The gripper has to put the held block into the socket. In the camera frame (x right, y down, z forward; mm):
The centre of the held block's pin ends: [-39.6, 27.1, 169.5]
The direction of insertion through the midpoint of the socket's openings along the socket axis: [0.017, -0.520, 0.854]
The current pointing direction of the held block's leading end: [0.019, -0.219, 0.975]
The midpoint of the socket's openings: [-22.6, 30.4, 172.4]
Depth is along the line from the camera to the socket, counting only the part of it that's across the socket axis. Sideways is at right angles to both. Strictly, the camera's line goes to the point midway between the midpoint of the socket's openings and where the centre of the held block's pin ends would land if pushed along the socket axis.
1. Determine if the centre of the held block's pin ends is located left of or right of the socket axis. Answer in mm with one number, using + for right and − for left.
-18
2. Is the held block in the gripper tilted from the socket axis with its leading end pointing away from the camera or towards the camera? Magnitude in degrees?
Away, 18°
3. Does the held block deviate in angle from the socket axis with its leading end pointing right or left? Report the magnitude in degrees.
Right, 5°
